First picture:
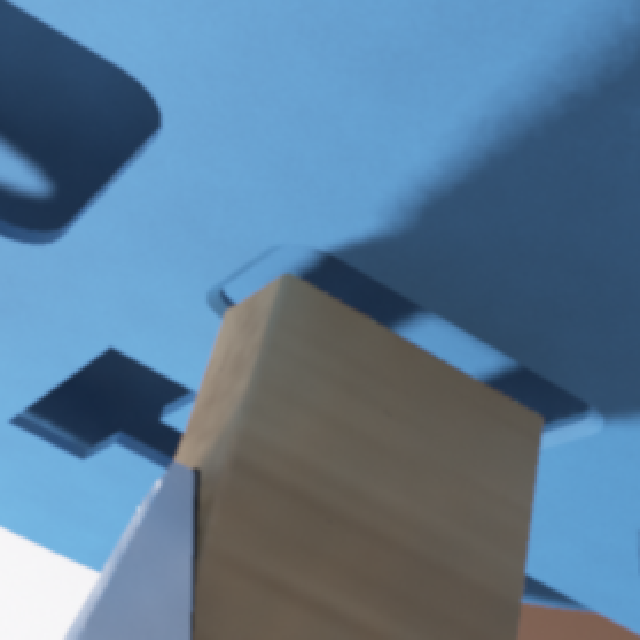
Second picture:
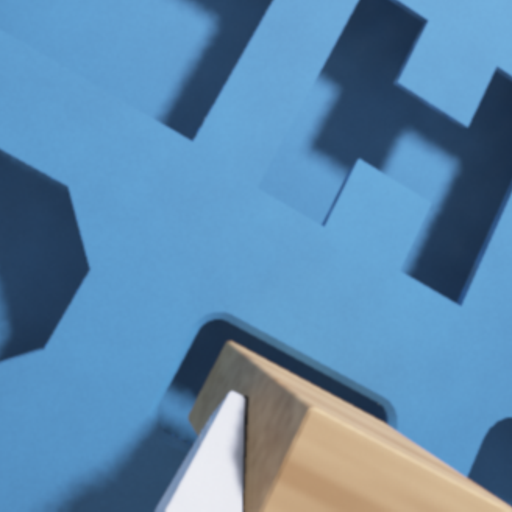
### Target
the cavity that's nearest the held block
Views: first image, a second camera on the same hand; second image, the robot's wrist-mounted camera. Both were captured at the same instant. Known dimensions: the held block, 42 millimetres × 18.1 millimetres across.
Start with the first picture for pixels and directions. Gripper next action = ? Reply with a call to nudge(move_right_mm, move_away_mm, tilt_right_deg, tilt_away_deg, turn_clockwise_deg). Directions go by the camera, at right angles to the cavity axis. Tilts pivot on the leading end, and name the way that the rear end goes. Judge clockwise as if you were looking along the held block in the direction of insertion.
nudge(2.1, 0.5, 0, 0, 0)
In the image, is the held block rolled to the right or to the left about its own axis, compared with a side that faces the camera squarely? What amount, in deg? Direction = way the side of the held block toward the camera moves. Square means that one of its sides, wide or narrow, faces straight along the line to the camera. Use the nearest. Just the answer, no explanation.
right, 29°
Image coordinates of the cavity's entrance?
[398, 361]
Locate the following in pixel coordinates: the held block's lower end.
[382, 362]
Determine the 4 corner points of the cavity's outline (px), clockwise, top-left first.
[206, 304], [296, 242], [606, 422], [483, 458]
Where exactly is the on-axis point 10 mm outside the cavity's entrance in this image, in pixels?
[383, 429]
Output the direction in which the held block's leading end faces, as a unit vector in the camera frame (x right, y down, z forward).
[0.30, -0.72, 0.62]
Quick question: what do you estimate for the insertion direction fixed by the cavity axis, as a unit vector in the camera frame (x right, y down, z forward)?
[0.30, -0.72, 0.62]
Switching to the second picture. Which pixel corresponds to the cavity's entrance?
[279, 419]
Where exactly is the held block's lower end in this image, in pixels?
[290, 422]
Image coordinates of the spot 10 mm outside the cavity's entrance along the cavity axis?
[293, 432]
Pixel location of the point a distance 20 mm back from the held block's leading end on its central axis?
[322, 452]
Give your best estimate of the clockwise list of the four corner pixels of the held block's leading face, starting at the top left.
[228, 341], [385, 426], [351, 501], [188, 418]
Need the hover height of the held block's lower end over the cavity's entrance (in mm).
1 mm
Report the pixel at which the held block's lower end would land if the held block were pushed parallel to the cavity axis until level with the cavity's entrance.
[288, 420]
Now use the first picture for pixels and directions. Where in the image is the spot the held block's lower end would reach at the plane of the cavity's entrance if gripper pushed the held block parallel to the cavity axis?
[383, 355]
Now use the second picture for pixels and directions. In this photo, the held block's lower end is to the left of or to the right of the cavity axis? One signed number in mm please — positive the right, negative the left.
+2
